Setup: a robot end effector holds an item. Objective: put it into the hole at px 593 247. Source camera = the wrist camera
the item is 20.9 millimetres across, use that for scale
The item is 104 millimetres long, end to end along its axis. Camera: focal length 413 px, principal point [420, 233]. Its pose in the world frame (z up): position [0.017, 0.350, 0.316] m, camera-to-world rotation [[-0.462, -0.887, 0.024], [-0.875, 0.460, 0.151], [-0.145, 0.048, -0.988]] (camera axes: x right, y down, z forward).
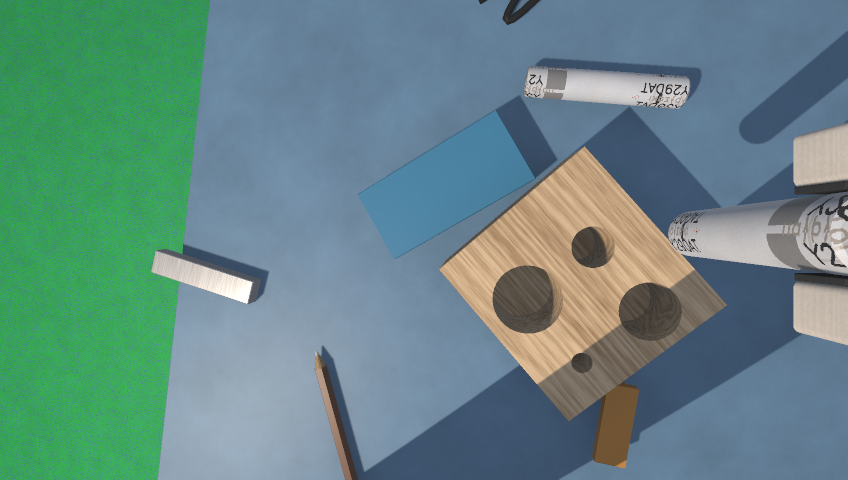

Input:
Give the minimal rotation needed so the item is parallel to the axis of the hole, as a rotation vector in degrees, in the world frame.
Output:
[3, -4, 0]
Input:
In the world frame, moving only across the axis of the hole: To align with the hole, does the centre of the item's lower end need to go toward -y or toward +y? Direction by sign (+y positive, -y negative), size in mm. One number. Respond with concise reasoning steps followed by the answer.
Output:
Move toward the bottom of the picture ≈ 16.0 mm, along [-0.79, 0.62, 0.00]
Move further from the camera ≈ -28.6 mm, along [-0.62, -0.79, 0.00]
y: 16.0 × 0.62 + -28.6 × -0.79 = 32.5 mm
So: 32.5
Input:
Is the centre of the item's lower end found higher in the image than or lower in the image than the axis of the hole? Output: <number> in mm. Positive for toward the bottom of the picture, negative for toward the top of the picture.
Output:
-16.0
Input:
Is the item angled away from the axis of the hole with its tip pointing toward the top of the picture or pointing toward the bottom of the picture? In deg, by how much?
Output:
2 degrees down
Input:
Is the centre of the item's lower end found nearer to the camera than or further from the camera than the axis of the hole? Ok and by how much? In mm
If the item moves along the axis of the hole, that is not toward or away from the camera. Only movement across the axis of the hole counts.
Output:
28.6 mm further
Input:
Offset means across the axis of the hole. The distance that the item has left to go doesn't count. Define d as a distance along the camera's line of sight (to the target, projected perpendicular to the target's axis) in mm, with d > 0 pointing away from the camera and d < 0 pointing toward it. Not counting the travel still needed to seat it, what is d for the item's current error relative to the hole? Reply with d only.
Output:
28.6
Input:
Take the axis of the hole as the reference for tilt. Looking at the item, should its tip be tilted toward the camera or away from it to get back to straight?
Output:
toward
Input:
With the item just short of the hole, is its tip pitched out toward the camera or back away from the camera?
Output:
Back away from the camera
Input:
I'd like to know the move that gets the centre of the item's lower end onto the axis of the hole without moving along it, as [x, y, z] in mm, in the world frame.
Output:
[5.0, 32.4, 0.0]
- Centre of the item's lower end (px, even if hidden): [691, 233]
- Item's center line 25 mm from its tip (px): [717, 233]
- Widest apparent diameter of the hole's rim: 44 px
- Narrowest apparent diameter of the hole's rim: 41 px
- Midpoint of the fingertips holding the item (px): [824, 233]
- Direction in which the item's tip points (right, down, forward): [0.22, 0.00, 0.98]
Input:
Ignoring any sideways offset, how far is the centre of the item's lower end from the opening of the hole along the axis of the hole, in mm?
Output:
Hard to tell from nearly end-on: about 30 to 57 mm. A side view would settle it.
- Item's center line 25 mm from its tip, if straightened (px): [722, 236]
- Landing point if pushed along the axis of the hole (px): [648, 229]
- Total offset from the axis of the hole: 32.8 mm
